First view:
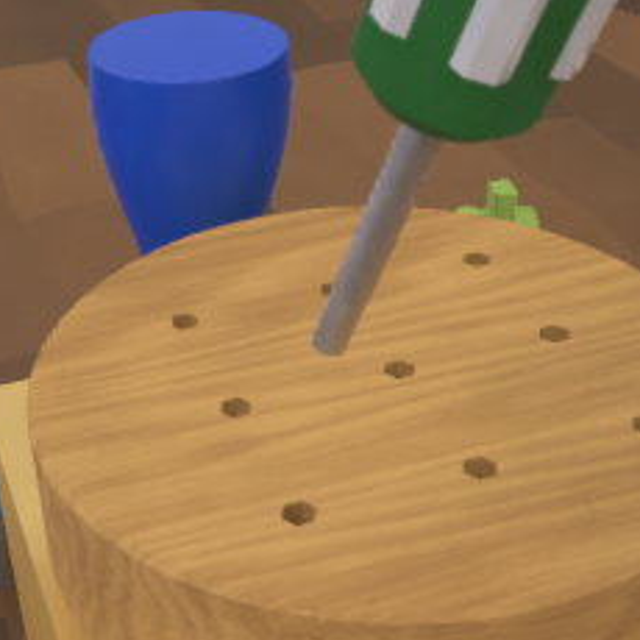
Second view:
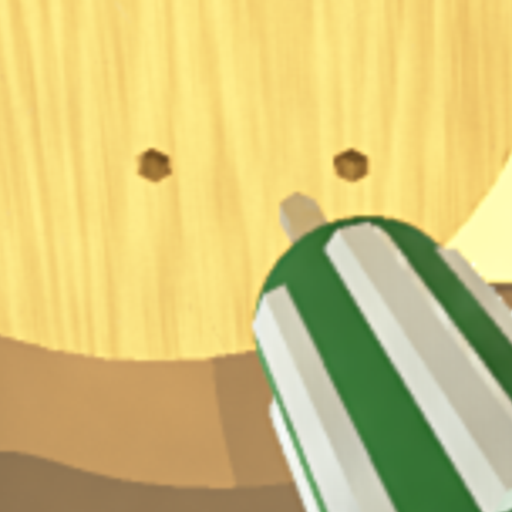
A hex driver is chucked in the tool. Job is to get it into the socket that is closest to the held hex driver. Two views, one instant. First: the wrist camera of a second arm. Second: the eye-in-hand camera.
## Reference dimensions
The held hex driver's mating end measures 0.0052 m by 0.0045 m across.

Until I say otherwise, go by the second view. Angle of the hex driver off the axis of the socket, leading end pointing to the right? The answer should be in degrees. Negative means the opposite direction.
-13
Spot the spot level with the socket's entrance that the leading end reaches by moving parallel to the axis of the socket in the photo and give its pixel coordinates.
(318,127)
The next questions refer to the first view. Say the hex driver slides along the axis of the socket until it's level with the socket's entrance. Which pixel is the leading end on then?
(325,485)
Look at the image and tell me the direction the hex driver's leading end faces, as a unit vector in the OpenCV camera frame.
[-0.22, 0.62, 0.75]
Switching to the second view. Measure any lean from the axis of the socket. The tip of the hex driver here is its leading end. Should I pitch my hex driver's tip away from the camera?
No.
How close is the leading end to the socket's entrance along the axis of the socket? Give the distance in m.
0.0246 m
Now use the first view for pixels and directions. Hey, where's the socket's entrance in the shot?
(299,513)
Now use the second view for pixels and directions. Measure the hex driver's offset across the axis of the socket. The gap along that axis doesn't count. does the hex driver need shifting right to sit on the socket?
yes
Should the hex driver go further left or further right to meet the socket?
right
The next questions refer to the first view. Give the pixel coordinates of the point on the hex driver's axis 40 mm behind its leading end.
(438,96)
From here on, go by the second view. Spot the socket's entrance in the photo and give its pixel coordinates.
(351,165)
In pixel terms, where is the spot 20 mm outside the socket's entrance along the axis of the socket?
(337,233)
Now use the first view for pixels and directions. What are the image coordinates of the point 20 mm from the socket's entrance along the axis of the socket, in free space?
(299,399)
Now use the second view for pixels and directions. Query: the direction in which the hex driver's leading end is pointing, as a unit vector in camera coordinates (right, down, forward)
[-0.28, -0.17, 0.95]
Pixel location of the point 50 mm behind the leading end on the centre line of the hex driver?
(374,342)
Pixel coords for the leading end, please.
(296,210)
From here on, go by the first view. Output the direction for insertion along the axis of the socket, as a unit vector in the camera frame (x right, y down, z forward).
[0.05, 0.79, 0.62]
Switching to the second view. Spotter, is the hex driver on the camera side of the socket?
Yes
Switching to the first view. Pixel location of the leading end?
(327,345)
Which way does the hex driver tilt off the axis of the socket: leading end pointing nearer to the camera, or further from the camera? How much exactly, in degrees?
further, 11°
